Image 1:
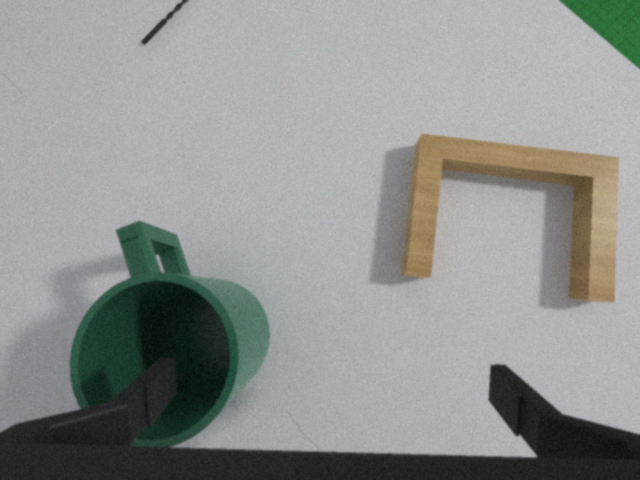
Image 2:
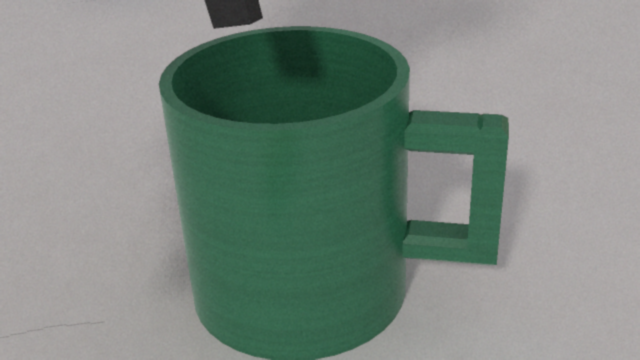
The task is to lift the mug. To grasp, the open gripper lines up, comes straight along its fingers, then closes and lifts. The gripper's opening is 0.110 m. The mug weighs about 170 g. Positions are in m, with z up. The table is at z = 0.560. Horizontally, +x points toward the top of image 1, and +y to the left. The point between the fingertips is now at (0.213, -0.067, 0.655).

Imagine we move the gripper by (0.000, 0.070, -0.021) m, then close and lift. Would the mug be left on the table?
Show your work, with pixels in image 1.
Open fingertips: (32, 363) and (293, 369)
Their height above the table: 0.074 m
Way in: clear.
The fingers overlap it by 0.005 m from their tips.
Width at the pads: 0.068 m
Once gripped, the pads press on it head-on.
Weight: about 170 g
Center of mass: (189, 332)
The pads can hold that.
Answer: No.

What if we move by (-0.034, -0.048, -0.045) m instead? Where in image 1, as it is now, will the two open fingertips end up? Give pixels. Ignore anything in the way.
(316, 430) and (559, 436)

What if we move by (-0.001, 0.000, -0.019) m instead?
(194, 369) and (469, 374)
